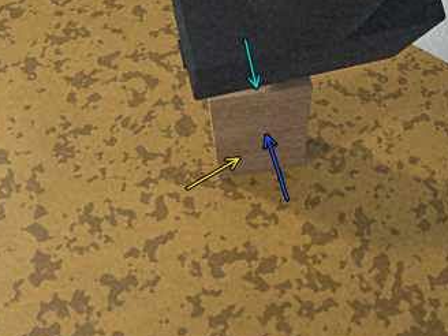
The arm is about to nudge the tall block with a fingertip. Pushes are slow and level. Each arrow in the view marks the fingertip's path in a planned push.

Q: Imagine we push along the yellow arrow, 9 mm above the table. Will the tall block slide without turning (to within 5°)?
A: Yes
